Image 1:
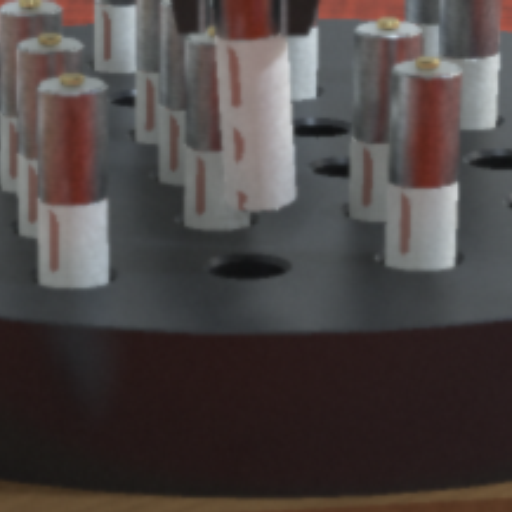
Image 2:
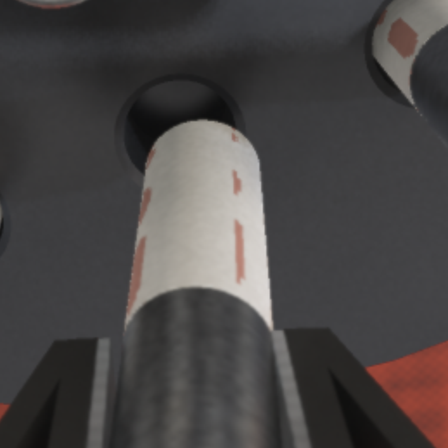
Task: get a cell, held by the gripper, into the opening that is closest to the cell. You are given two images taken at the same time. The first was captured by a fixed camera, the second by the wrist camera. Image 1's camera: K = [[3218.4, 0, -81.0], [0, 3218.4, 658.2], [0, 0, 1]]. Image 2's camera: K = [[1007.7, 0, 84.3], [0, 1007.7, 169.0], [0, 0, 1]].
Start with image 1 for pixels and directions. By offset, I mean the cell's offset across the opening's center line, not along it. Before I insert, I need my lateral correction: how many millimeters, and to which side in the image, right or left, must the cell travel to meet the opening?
1.9 mm, left

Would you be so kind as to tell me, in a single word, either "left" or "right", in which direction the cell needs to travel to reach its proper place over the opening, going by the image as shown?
left

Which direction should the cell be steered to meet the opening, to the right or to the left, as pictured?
It should be steered to the left.

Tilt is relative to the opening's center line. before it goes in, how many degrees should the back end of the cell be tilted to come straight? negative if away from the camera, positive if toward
-6°

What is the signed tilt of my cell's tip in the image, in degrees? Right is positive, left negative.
4°
